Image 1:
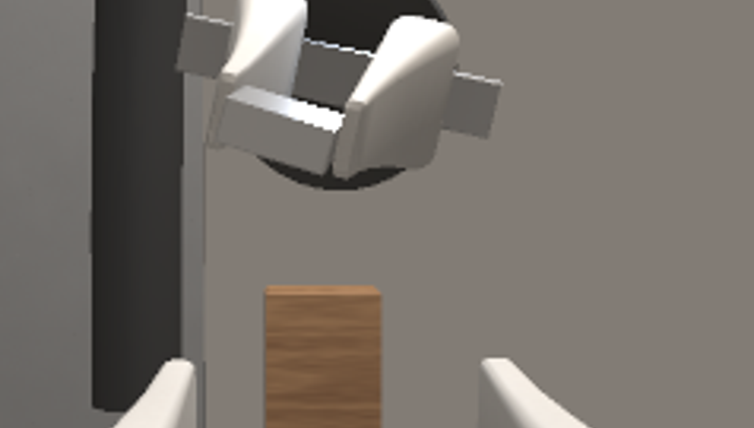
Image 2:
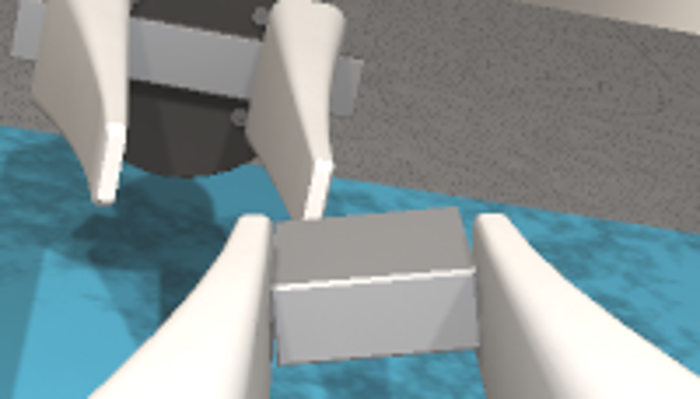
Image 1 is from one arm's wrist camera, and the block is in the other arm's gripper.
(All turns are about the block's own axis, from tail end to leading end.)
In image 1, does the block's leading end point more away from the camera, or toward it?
toward
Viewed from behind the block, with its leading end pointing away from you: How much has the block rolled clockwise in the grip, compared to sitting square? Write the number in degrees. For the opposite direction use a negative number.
-4.7
